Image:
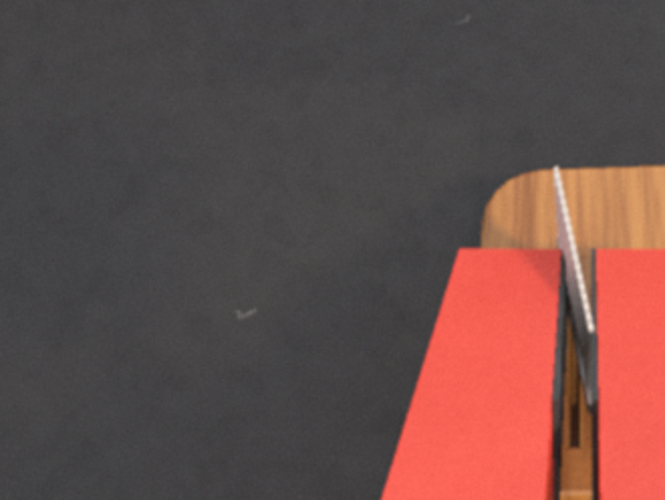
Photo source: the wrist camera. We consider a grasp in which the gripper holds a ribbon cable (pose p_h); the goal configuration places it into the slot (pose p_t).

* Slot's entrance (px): (575, 366)
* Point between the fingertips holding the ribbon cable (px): (579, 292)

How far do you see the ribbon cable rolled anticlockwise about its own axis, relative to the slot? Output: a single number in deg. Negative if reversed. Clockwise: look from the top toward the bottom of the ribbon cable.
11.3

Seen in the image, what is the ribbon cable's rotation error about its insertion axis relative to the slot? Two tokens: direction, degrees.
anticlockwise 11.3
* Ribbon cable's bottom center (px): (575, 340)
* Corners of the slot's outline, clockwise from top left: (570, 292), (580, 292), (579, 446), (569, 446)
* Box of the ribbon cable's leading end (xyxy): [558, 272, 593, 413]

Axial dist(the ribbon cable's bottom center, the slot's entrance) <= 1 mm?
Yes
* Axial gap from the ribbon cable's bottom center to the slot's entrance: 0 mm

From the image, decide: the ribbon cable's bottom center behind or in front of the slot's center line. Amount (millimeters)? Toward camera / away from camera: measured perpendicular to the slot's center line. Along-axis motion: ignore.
4 mm behind

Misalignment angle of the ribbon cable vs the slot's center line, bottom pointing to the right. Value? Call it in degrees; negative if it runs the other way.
-3.6
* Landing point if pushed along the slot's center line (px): (575, 341)

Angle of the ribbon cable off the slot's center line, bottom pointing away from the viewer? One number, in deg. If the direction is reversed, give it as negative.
-0.6

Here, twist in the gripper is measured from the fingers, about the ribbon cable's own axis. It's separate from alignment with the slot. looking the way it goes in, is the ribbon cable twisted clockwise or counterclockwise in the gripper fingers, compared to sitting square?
counterclockwise

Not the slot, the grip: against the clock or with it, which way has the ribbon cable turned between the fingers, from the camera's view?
against
